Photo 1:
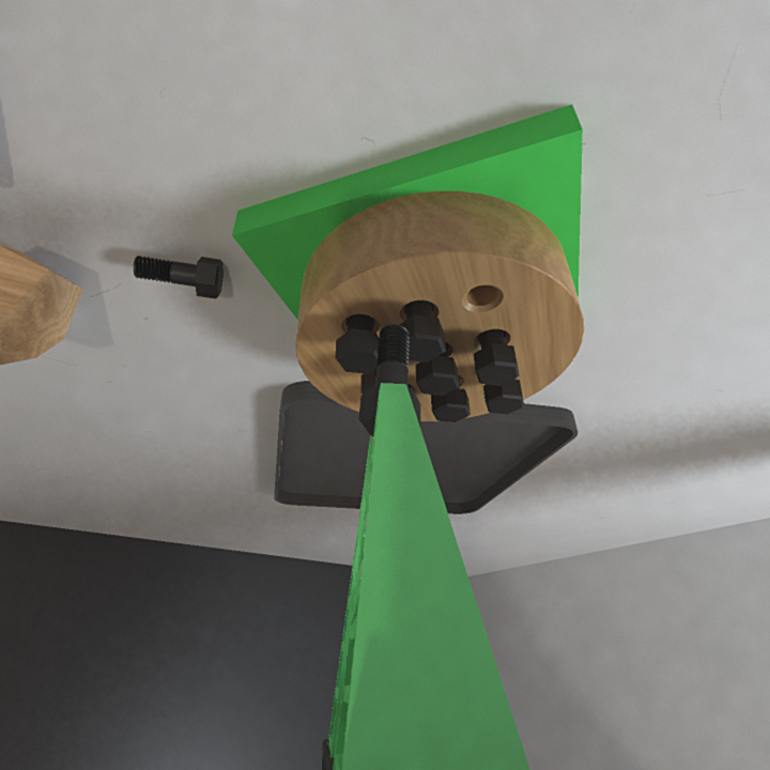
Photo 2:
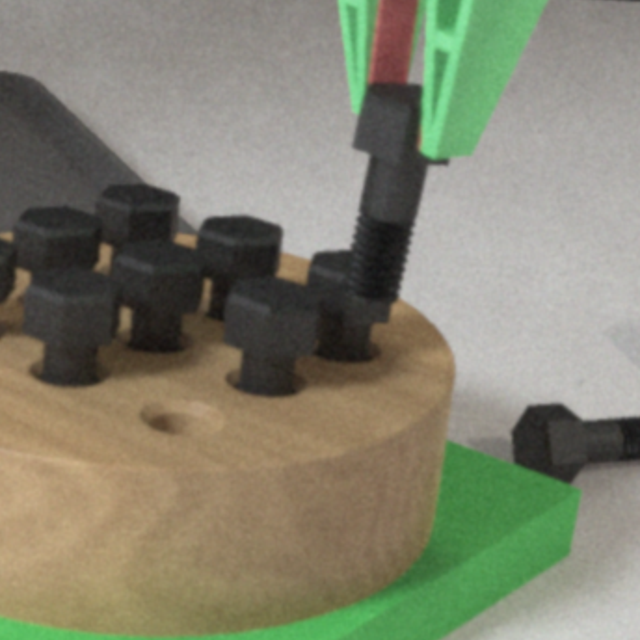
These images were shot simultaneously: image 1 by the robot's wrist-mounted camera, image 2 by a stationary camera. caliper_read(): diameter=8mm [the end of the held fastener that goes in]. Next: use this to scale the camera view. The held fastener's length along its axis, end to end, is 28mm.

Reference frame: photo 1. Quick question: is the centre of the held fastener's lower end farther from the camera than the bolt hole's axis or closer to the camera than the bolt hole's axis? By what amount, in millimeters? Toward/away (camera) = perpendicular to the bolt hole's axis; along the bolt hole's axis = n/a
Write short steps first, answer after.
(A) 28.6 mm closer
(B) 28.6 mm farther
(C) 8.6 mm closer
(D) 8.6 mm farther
Photo 1: tip at (394, 333), bolt hole at (482, 299)
Photo 2: tip at (369, 295), bolt hole at (182, 417)
Let g be the gap along the axis, d the offset away from photo 1's camera, and s the offset to the right in photo 1
s ≈ -24.6 mm
In photo 1 it looks 4.4 mm out along the axis: 0.76 g + 0.65 d + 0.08 s = 4.4
In photo 2 it looks 23.8 mm across the axis (right is positive): -0.68 d - 0.73 s = 23.8
Solving: g = 15.7 mm, d = -8.6 mm
Final answer: C
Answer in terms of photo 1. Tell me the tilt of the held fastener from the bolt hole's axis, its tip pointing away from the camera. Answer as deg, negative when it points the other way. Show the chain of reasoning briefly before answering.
Tip at (394, 333)
10 mm back along its center line: (392, 364)
If it were straight, that would be at (395, 365)
The difference has a component of 1.5 px closer to the camera
At about 2.28 px/mm, that's 1.5 / 2.28 = 0.7 mm
Its back end leans asin(0.7 / 10) = 4° that way, so its tip points farther from the camera
Final answer: 4
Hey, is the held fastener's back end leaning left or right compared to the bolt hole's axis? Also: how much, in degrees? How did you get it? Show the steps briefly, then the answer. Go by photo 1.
Tip at (394, 333)
10 mm back along its center line: (392, 364)
If it were straight, that would be at (395, 365)
The difference has a component of 1.9 px left
At about 4.0 px/mm, that's 1.9 / 4.0 = 0.5 mm
Its back end leans asin(0.5 / 10) = 3° that way, so its tip points right
Final answer: Left, 3 degrees
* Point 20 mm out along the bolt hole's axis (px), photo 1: (491, 356)
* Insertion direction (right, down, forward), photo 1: [-0.01, -0.85, 0.52]
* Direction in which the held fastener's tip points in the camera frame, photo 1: [0.05, -0.82, 0.57]
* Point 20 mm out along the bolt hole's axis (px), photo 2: (193, 277)
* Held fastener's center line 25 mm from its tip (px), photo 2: (408, 116)
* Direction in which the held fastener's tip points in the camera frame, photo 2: [-0.12, 0.89, 0.45]
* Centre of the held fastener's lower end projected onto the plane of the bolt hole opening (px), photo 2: (356, 400)
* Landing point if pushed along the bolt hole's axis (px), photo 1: (393, 288)
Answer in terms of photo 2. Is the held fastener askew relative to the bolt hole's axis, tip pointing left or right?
Left
